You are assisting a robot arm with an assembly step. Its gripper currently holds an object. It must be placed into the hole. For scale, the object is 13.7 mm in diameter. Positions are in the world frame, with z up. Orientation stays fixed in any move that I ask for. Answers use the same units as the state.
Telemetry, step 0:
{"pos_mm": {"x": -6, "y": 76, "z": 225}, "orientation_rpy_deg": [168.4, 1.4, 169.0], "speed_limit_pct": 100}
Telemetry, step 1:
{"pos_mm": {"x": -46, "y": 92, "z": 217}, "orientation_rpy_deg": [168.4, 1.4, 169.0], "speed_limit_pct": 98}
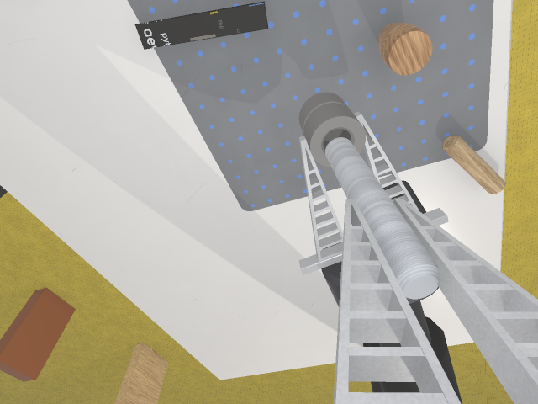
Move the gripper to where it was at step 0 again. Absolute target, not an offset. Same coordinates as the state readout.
{"x": -6, "y": 76, "z": 225}

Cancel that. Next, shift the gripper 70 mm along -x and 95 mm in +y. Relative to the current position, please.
{"x": -70, "y": 95, "z": 0}
